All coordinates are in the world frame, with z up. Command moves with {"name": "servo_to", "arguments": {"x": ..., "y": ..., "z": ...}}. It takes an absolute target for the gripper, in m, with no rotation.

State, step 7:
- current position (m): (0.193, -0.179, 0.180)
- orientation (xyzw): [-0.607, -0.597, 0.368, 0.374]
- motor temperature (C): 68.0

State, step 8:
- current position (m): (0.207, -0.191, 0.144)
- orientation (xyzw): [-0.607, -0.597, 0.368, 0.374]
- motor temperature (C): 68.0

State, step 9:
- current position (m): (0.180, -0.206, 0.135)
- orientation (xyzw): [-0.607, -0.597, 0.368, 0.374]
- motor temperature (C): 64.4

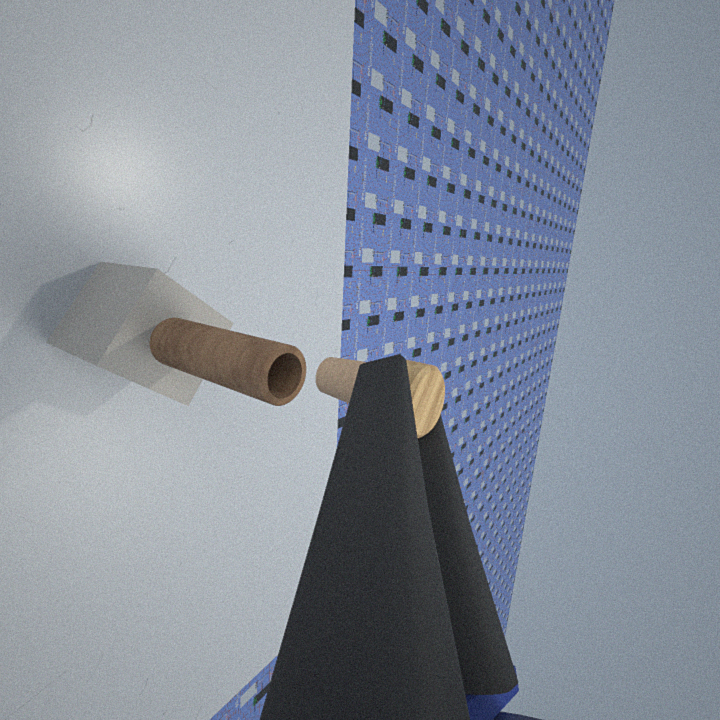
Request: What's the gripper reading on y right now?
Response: -0.206

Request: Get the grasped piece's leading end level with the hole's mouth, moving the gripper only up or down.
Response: {"name": "servo_to", "arguments": {"x": 0.180, "y": -0.206, "z": 0.123}}

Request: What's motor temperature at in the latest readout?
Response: 64.4 C

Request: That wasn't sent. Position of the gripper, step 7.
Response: (0.193, -0.179, 0.180)
